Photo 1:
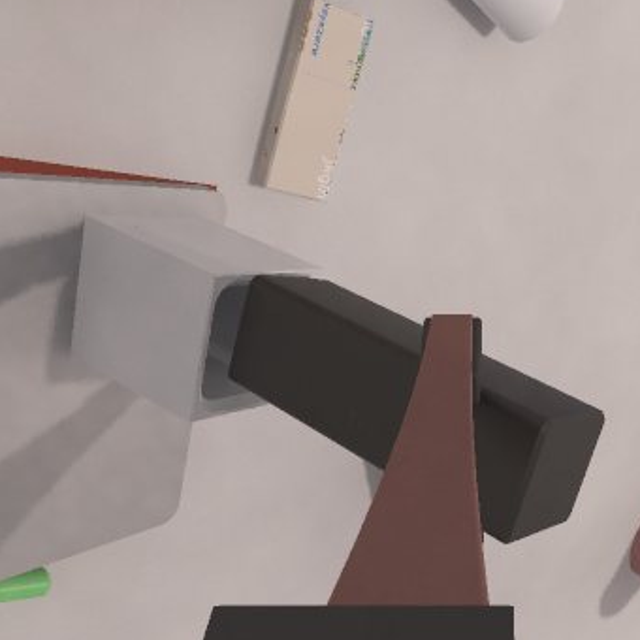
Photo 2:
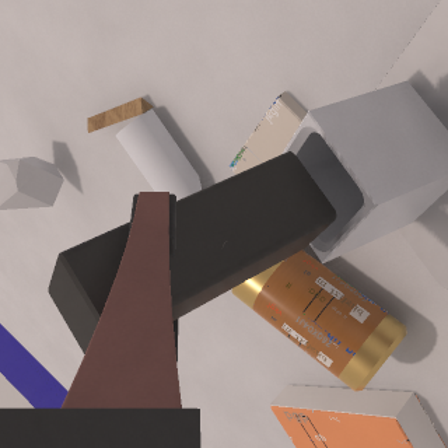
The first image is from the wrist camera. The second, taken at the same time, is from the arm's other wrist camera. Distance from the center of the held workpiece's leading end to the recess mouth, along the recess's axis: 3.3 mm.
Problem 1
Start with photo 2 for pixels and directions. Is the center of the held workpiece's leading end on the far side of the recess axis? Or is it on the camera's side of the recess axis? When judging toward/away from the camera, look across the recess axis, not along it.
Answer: far side

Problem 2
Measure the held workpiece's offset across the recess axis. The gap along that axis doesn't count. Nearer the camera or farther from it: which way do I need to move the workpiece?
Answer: Nearer the camera.

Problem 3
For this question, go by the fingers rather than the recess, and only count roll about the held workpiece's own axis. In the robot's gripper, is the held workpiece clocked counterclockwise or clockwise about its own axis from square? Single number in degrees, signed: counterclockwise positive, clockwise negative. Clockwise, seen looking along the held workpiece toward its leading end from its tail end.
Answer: -30

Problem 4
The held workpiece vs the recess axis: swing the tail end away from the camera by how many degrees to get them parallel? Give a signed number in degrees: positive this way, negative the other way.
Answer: +2

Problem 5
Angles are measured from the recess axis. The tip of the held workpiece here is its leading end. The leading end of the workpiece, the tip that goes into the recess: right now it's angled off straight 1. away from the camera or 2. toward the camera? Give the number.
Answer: 1

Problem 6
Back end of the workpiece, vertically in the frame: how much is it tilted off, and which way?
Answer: 4°, down

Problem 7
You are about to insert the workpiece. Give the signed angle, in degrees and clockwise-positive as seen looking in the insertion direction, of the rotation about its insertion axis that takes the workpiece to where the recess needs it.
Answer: -4°
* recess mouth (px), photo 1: (260, 342)
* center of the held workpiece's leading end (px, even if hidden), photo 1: (278, 327)
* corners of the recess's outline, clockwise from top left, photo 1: (224, 290), (312, 283), (291, 387), (205, 406)
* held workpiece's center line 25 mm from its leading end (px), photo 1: (362, 372)
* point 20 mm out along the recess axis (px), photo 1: (330, 377)
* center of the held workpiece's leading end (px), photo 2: (297, 201)
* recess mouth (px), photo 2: (315, 191)
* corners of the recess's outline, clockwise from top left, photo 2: (309, 128), (362, 202), (320, 249), (274, 181)
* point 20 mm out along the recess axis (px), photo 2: (259, 212)
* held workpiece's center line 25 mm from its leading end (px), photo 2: (230, 234)
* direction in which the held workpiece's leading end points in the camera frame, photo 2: [0.79, -0.39, 0.47]
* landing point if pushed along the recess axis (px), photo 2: (306, 197)
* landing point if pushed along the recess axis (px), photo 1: (267, 322)
